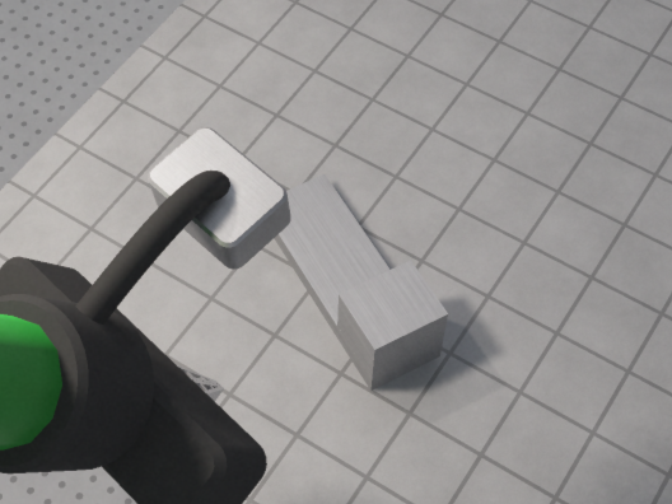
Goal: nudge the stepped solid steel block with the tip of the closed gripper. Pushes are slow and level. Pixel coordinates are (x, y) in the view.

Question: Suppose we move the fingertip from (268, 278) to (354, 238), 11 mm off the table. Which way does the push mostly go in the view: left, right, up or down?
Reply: right

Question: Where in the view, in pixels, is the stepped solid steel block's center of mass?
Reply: (365, 295)

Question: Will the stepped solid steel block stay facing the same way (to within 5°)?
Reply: No
